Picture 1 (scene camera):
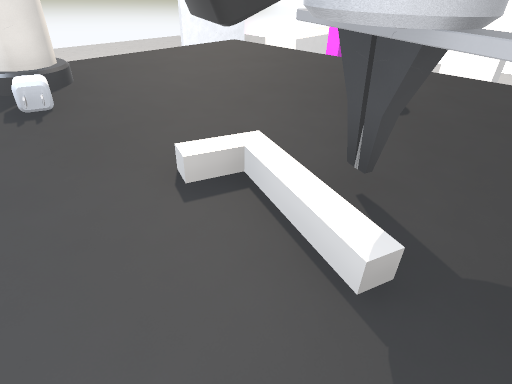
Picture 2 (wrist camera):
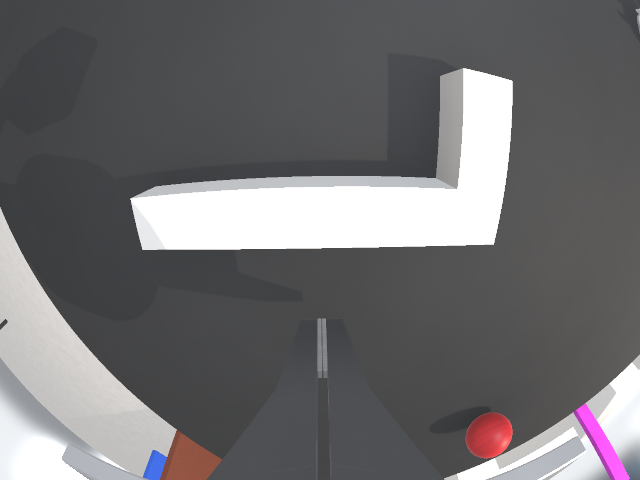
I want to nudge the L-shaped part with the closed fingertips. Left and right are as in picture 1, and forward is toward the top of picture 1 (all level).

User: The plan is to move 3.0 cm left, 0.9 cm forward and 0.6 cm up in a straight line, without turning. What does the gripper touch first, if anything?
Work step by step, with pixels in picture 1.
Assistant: Path of the gripper's tip: (358, 168) to (306, 150)
Height above the table: 1.3 cm to 1.9 cm
Nothing is in the way.
Answer: Nothing
